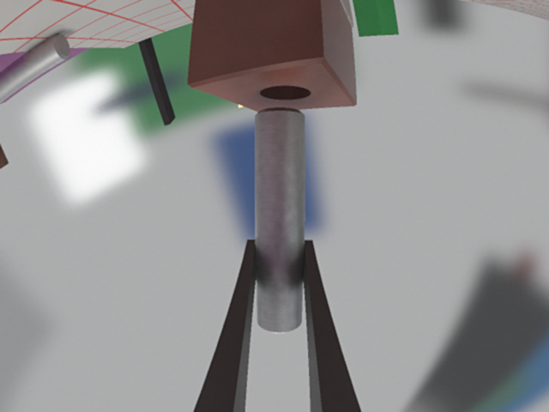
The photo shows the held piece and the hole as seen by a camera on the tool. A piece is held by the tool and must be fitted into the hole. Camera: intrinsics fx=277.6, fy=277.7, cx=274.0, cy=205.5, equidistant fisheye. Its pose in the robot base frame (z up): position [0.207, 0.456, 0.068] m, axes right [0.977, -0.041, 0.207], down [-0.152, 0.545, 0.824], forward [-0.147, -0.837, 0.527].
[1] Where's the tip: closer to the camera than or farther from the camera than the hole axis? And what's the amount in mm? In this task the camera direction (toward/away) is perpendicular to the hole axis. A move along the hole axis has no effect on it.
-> 0.4 mm closer
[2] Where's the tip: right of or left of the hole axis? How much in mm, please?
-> 2.6 mm left
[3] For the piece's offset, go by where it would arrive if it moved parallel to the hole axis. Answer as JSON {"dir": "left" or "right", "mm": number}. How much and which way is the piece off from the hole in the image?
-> {"dir": "left", "mm": 2.6}
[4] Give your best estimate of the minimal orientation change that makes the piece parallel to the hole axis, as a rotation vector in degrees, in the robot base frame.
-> [-1, 0, 0]
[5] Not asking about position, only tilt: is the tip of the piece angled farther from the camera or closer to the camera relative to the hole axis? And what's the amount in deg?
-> 0.6° closer
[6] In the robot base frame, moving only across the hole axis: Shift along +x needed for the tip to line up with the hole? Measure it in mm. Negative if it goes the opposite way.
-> 2.5
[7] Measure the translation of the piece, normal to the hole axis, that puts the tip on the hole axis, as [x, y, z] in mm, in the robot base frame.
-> [2.5, -0.4, 0.7]
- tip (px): (279, 112)
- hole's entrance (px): (285, 93)
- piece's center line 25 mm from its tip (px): (279, 165)
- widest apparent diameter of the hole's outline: 51 px
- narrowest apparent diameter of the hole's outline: 15 px
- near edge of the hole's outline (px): (285, 85)
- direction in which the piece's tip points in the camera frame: [0.00, -0.99, -0.12]
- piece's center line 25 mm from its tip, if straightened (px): (279, 165)
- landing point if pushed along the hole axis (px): (279, 93)
